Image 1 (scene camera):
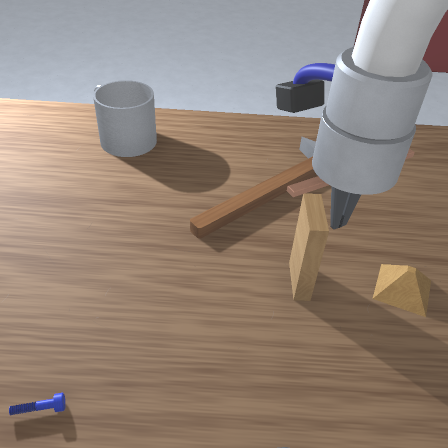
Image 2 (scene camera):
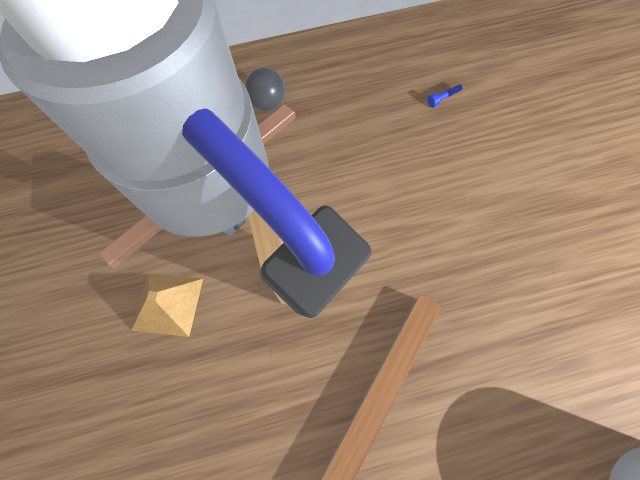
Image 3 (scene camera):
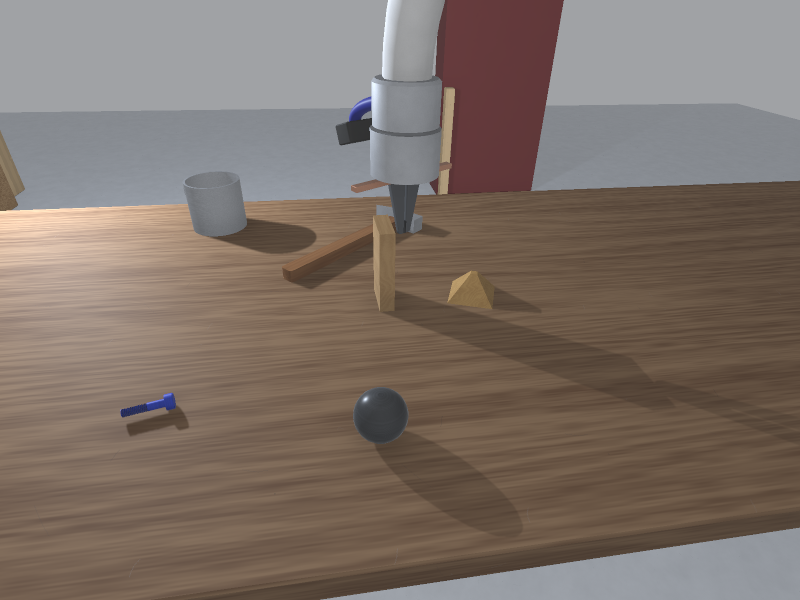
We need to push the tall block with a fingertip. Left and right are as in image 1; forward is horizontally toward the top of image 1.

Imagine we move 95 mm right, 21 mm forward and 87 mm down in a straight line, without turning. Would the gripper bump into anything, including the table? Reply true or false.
true
